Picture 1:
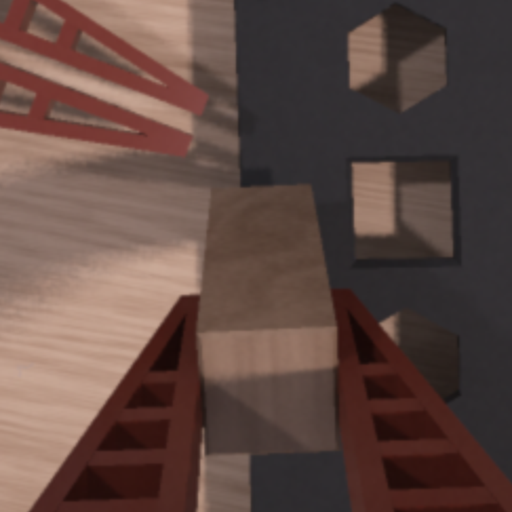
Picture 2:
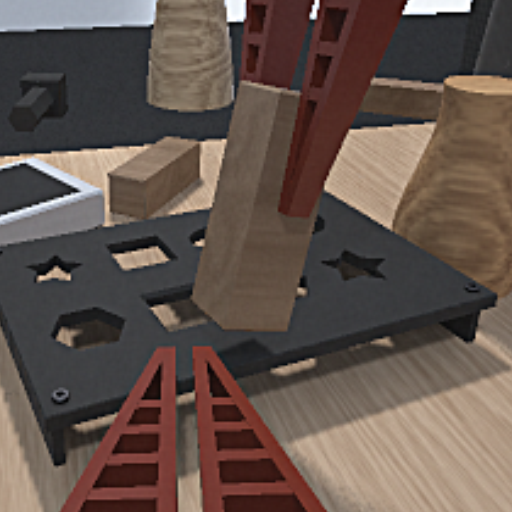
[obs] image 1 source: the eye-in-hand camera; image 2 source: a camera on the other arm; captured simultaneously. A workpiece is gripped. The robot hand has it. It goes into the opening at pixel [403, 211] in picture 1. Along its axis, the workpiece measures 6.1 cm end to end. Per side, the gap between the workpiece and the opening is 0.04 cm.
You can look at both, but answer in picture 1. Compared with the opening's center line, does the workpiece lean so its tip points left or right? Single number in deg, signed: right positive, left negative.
-6.1
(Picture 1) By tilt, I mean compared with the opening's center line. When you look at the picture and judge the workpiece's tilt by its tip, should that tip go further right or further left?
The tip should go further right.
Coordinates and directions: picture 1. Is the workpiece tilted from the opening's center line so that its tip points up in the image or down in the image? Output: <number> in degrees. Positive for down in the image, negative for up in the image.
-15.2
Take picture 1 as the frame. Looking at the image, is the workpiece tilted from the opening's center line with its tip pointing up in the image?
yes
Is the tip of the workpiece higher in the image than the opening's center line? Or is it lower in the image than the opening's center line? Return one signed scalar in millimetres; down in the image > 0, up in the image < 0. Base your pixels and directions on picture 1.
3.2
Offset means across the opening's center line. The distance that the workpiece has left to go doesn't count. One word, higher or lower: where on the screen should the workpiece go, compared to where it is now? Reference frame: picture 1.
higher
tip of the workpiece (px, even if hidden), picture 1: (263, 231)
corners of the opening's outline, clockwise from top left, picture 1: (352, 163), (451, 161), (455, 260), (355, 262)
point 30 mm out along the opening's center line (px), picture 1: (409, 228)
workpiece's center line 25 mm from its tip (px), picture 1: (265, 286)
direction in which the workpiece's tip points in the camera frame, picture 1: [0.00, -0.25, 0.97]
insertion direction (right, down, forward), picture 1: [0.11, 0.01, 0.99]
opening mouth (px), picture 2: (186, 304)
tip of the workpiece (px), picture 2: (237, 316)
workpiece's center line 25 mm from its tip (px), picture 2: (258, 227)
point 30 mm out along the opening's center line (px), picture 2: (187, 215)
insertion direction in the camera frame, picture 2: [0.00, 0.91, 0.42]
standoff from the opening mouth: 11.2 mm
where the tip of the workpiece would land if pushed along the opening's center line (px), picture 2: (235, 351)
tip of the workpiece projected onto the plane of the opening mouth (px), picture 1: (268, 225)
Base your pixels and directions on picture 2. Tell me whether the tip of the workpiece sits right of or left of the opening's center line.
right
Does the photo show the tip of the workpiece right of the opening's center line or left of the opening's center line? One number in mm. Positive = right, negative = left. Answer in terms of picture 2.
14.5
